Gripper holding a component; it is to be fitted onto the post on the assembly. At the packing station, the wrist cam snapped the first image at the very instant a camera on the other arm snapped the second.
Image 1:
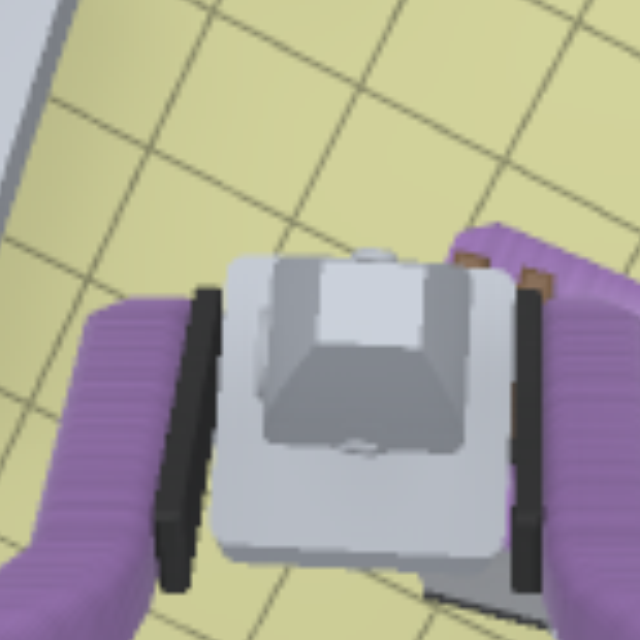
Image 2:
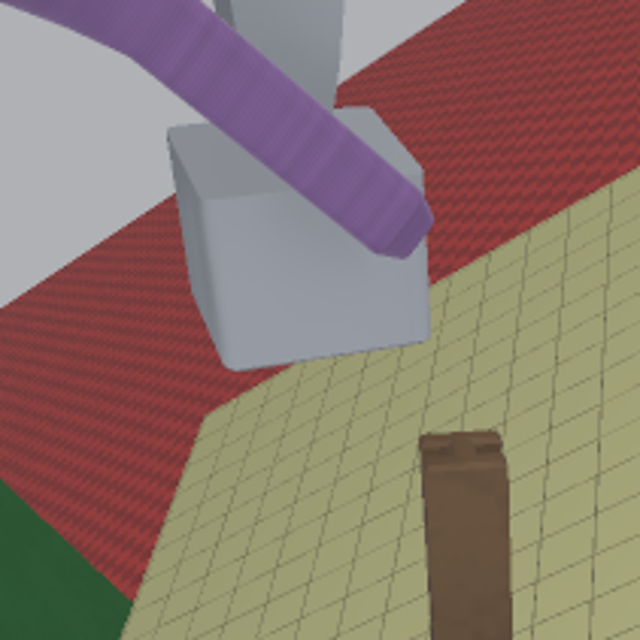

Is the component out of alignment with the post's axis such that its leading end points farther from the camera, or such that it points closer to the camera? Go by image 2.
Farther
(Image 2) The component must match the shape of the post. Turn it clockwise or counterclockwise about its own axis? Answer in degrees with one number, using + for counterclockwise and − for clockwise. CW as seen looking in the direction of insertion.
-12
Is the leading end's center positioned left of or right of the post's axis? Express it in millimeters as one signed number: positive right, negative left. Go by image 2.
-9.3
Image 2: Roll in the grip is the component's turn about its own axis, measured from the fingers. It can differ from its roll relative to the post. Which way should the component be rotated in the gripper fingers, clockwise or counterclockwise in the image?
Counterclockwise
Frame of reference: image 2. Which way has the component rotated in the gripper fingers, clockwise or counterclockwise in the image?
Clockwise
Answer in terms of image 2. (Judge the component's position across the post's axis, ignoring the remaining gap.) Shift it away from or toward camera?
Toward
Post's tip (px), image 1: (492, 309)
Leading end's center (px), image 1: (362, 436)
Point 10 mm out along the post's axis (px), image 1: (490, 269)
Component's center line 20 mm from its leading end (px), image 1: (366, 372)
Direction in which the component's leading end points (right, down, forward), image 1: [-0.08, 0.17, 0.98]
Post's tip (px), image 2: (462, 447)
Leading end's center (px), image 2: (308, 316)
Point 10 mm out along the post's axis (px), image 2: (455, 300)
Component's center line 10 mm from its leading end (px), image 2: (292, 160)
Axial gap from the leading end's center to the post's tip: 8.0 mm
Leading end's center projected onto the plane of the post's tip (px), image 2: (321, 430)
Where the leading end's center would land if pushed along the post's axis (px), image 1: (372, 458)
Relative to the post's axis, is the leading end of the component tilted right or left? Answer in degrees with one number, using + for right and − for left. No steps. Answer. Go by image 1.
-4
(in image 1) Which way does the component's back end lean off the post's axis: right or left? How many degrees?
4° right
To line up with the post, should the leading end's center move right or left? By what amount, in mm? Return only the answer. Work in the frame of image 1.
6.2 mm right
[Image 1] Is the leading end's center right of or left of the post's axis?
Left
